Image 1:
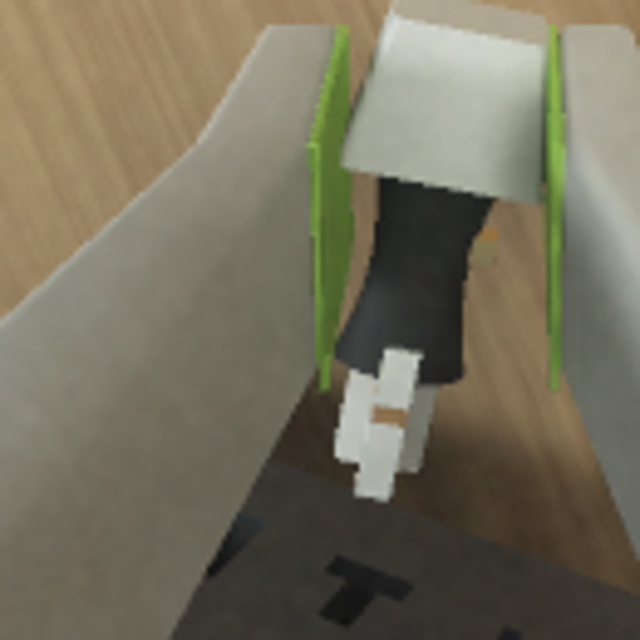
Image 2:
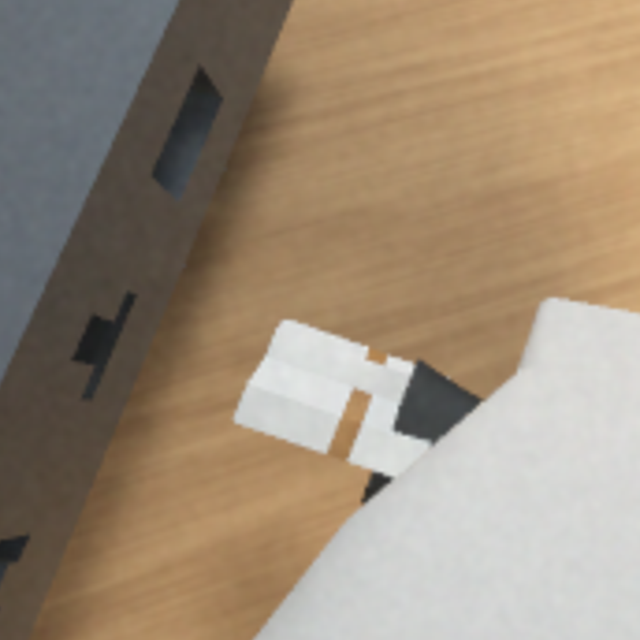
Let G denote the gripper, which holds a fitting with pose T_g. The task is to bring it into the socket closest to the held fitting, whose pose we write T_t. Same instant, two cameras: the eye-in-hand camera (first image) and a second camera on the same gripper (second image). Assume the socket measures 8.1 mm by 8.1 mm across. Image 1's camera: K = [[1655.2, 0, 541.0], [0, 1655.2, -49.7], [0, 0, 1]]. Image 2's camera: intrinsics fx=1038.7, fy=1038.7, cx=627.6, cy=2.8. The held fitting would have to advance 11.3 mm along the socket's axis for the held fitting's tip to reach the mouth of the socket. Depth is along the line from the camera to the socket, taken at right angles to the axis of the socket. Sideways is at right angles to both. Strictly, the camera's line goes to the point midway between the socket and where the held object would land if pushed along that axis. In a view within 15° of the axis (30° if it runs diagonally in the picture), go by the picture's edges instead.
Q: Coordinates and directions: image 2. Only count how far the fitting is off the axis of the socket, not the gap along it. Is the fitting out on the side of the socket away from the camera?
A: Yes
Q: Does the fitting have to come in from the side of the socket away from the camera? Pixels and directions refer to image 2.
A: Yes
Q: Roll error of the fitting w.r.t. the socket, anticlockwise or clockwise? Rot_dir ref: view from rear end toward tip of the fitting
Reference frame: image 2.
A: anticlockwise
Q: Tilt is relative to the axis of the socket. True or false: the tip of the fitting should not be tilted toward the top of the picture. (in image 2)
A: True
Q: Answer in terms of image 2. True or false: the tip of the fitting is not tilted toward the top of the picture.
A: False
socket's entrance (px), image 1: (355, 595)
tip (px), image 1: (374, 474)
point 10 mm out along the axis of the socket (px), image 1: (364, 498)
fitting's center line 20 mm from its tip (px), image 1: (418, 267)
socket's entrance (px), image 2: (99, 342)
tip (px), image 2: (253, 381)
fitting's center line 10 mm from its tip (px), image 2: (377, 425)
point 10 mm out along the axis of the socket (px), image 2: (231, 377)
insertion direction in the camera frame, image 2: [-0.96, -0.28, -0.05]
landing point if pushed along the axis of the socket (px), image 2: (107, 343)
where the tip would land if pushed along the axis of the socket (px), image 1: (364, 582)
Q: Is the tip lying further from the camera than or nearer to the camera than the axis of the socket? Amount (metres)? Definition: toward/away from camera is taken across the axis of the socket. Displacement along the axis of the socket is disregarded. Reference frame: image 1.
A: 0.002 m further
